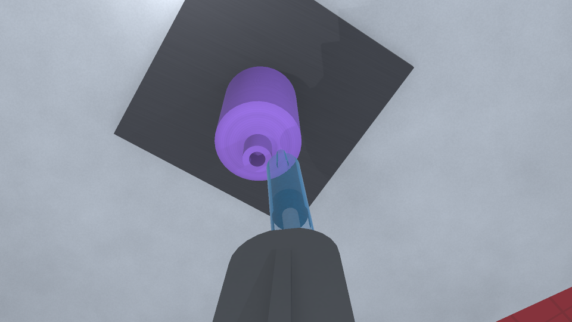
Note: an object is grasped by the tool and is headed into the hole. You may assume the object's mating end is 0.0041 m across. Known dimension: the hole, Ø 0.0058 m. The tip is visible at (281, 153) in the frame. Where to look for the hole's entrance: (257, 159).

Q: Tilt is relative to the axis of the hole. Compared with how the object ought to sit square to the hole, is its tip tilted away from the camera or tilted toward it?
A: Away from the camera

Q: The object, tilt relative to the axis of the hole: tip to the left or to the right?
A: left

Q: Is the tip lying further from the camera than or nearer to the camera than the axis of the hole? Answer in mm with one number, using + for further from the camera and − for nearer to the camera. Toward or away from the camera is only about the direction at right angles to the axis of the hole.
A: -2.7

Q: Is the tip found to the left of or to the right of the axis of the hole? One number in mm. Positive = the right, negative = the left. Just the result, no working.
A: 8.3

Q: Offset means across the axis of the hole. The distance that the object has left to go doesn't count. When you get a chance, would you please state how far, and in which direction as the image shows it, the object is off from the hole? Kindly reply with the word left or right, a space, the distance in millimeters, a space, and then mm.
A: right 8.3 mm

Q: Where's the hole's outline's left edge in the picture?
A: (248, 159)

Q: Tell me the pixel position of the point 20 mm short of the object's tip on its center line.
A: (284, 177)

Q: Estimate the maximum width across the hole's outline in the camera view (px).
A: 16 px

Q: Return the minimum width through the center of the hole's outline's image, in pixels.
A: 15 px

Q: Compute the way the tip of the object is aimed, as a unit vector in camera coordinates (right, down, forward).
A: [-0.07, -0.39, 0.92]

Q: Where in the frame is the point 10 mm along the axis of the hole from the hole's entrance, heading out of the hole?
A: (256, 172)

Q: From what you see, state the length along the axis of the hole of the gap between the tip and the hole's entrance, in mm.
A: 0.8 mm

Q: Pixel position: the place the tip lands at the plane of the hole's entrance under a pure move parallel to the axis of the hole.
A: (281, 152)

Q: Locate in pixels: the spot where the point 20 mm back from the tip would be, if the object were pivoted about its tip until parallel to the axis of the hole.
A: (282, 180)
